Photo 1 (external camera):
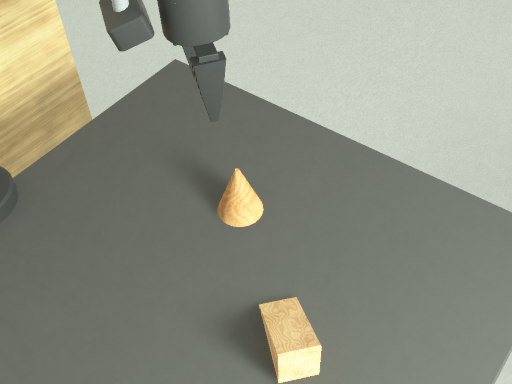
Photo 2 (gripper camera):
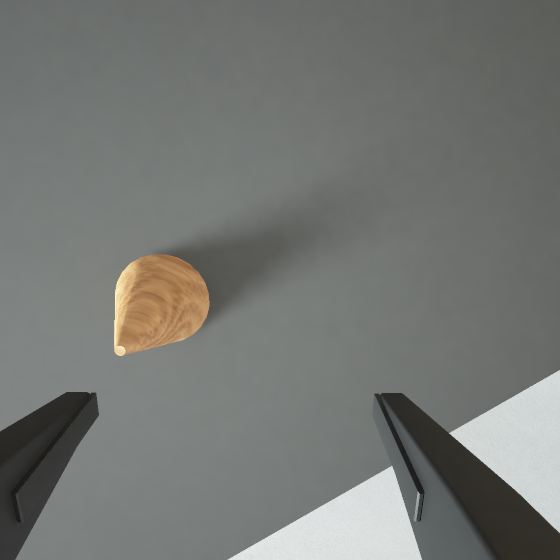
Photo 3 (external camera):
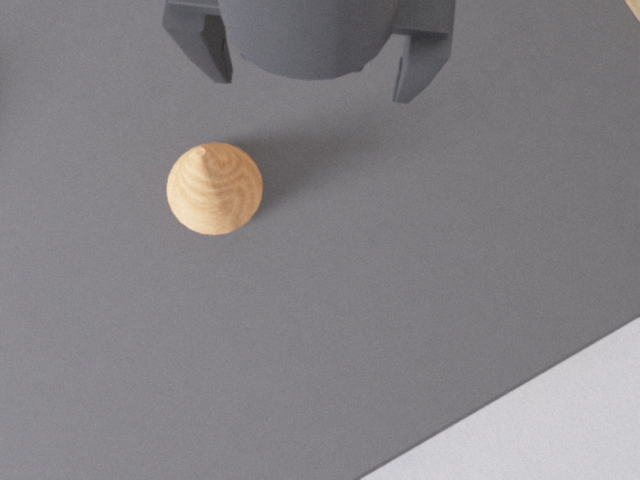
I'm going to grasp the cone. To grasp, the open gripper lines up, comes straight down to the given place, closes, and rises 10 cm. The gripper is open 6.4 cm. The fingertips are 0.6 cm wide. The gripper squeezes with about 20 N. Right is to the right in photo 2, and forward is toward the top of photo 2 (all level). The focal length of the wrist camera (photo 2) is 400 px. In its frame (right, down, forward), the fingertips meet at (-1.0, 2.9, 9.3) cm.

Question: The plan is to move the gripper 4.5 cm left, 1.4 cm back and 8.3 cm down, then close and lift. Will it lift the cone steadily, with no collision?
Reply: Yes.
